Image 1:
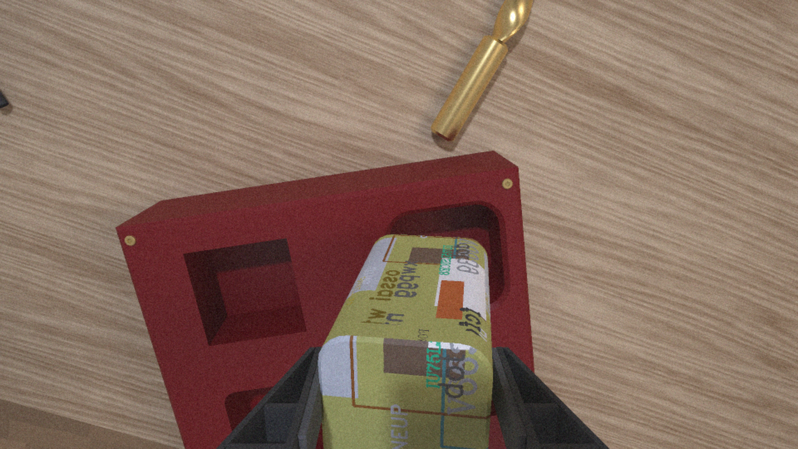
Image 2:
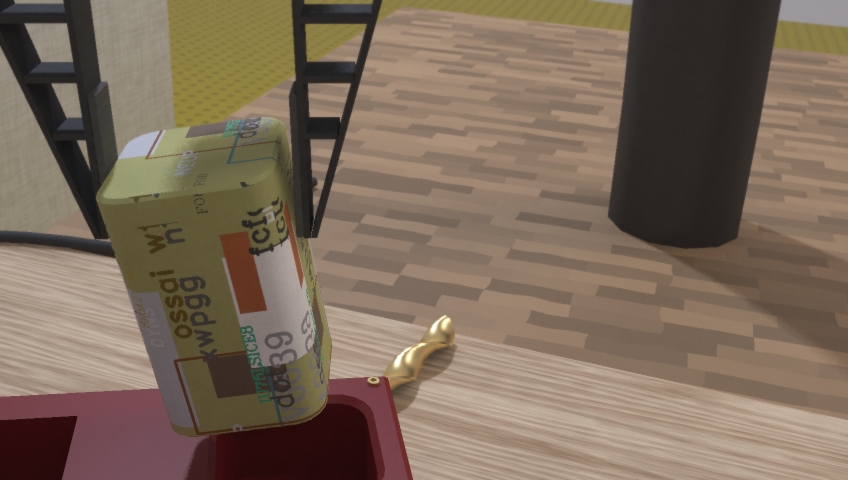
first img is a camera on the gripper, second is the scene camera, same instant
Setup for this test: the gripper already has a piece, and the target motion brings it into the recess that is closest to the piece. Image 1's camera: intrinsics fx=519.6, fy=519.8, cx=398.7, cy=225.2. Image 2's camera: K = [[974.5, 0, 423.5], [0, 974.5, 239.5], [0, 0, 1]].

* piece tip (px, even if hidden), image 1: [428, 288]
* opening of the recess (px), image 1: [448, 263]
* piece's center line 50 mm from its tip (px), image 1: [412, 368]
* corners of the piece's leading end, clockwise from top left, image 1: [374, 235], [486, 240], [480, 339], [376, 331]
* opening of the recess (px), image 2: [294, 444]
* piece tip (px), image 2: [255, 383]
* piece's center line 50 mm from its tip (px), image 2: [213, 225]
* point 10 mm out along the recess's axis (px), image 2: [294, 416]
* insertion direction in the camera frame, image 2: [-0.05, 0.90, 0.42]
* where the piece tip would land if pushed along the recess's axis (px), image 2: [257, 447]
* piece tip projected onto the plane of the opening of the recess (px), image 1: [423, 267]
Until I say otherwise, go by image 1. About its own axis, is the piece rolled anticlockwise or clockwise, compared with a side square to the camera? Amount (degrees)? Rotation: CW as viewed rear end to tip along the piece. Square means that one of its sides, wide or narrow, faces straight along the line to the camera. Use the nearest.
anticlockwise, 9.2°
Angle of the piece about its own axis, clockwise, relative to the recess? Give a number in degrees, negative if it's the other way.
+8.2
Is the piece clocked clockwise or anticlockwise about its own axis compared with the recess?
clockwise
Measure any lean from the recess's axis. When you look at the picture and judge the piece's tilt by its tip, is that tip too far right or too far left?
The tip is too far right.
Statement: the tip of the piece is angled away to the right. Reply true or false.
true
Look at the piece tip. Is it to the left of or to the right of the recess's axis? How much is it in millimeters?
left, 10.4 mm
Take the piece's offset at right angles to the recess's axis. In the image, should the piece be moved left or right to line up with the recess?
Right
